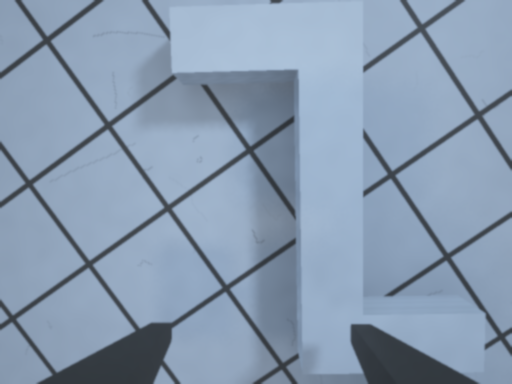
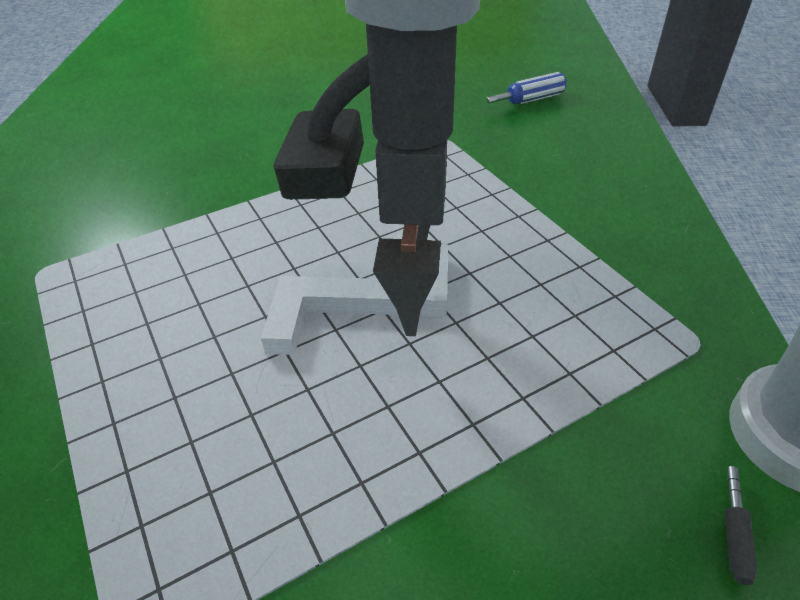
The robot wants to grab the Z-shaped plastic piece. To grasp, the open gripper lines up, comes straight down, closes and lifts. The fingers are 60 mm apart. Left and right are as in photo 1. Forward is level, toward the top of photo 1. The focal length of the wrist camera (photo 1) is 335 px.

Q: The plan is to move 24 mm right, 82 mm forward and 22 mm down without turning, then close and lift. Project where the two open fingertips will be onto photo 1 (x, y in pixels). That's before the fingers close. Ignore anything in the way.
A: (244, 97) and (401, 96)

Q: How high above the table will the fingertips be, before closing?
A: 9 mm

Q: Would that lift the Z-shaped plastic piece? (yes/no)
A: yes
